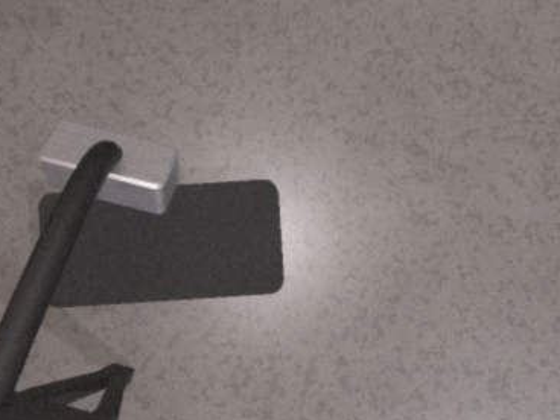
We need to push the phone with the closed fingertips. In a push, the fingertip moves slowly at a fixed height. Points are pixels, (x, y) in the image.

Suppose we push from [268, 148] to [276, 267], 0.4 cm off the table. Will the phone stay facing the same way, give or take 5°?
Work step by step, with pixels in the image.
In the image, it goes mostly down.
The center of mass is at [162, 243].
The push's line passes right of the center of mass.
Pushing down, right of the center of mass, turns it clockwise.
Answer: No
